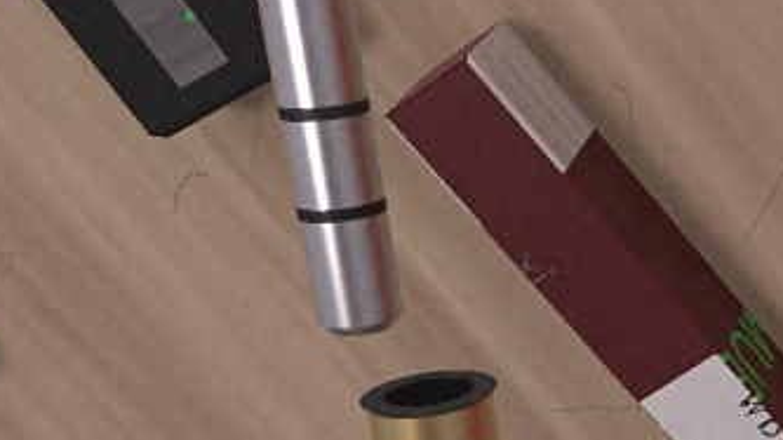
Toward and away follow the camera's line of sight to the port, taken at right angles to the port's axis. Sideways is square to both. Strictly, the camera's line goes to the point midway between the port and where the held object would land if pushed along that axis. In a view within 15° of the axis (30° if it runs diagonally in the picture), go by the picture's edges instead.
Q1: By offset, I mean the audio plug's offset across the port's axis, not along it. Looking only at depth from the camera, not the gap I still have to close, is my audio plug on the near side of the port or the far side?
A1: It's on the far side.
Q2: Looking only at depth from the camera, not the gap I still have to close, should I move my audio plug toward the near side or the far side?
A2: Toward the near side.
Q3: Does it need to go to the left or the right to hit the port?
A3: right
